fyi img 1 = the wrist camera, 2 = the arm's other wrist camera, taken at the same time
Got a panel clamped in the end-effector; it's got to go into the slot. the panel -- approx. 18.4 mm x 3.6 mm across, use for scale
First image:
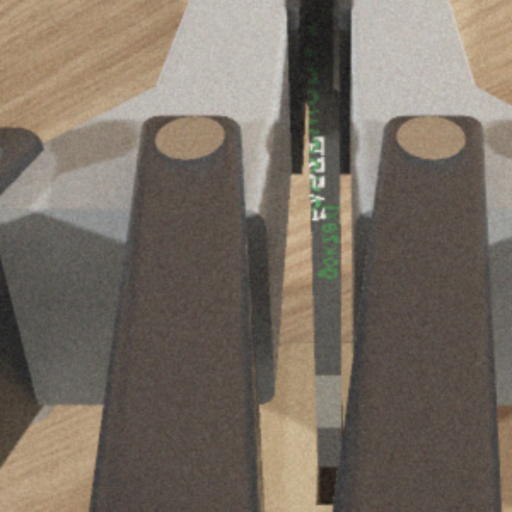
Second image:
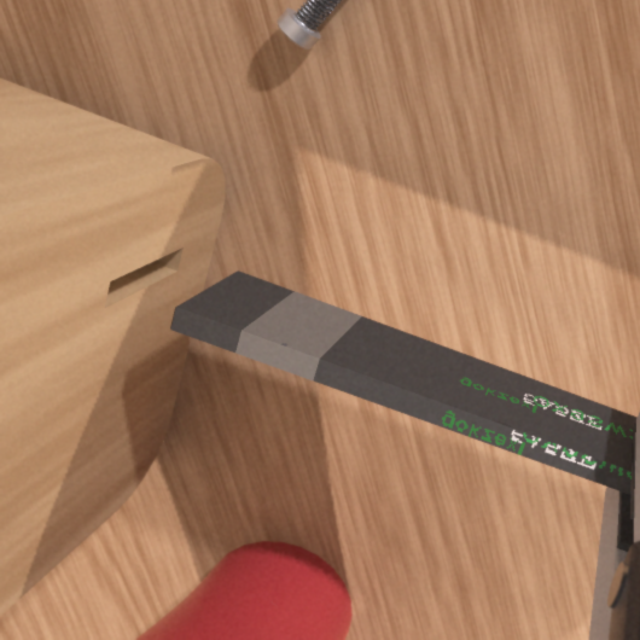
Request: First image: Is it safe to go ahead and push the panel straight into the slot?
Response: Yes. It's lined up and straight, so push it straight in.
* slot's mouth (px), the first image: [330, 448]
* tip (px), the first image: [330, 412]
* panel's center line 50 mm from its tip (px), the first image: [326, 165]
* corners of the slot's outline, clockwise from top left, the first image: [318, 396], [342, 396], [343, 505], [315, 505]
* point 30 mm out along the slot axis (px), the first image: [328, 319]
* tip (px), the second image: [205, 297]
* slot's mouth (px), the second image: [146, 276]
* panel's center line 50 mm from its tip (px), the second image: [524, 413]
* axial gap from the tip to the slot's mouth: 8.9 mm
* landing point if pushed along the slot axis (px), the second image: [146, 276]
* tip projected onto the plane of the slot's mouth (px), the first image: [330, 447]
